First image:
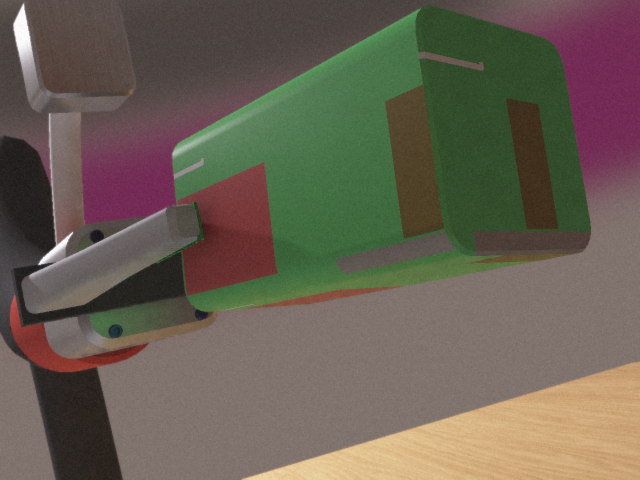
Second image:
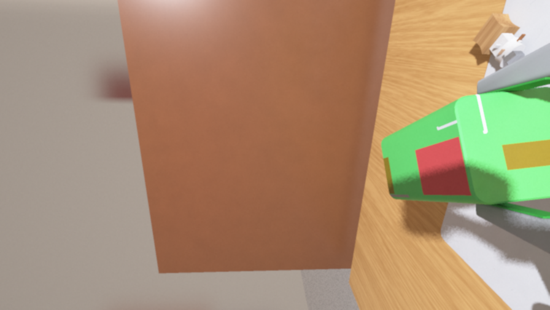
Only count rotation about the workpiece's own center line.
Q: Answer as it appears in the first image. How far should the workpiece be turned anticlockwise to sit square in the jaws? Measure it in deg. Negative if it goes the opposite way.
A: 6

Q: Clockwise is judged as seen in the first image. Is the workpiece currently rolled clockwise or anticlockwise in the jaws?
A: clockwise
